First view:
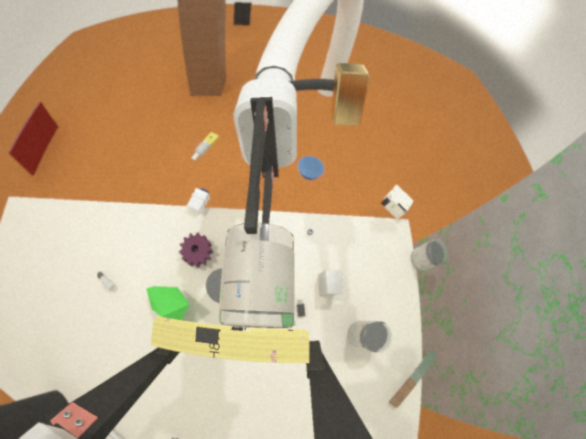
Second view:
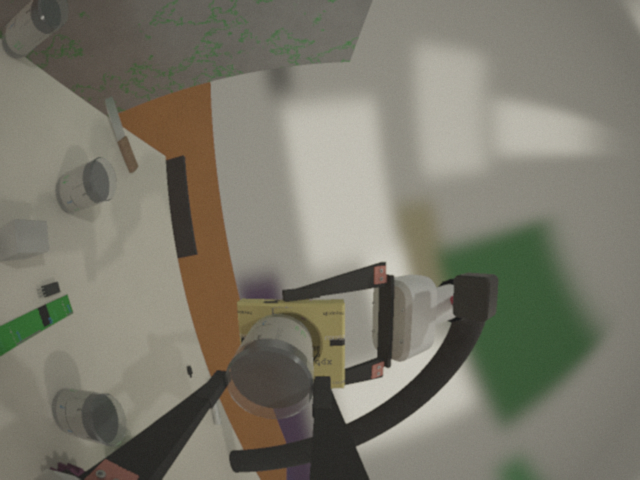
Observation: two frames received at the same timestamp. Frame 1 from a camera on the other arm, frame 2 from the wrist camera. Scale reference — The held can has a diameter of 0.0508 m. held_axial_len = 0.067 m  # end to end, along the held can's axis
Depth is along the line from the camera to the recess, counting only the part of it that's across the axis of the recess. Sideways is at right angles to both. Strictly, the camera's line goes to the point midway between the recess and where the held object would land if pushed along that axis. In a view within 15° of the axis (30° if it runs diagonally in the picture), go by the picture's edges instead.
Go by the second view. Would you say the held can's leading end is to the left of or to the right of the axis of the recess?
left

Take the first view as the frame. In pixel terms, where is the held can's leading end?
[256, 327]

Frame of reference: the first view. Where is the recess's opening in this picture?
[252, 330]

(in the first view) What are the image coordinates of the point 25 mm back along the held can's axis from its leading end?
[257, 291]

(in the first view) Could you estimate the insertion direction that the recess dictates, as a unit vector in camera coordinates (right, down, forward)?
[0.00, 0.86, -0.51]

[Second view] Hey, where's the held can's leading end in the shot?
[279, 343]

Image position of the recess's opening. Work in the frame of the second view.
[288, 344]

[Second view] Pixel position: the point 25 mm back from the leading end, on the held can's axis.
[276, 356]

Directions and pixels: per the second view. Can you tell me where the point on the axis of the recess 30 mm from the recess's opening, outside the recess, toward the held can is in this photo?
[282, 360]

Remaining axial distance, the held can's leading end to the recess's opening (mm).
3.0 mm

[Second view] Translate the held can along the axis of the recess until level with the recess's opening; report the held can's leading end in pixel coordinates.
[280, 341]

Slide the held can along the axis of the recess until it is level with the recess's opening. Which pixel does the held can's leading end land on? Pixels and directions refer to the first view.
[256, 331]
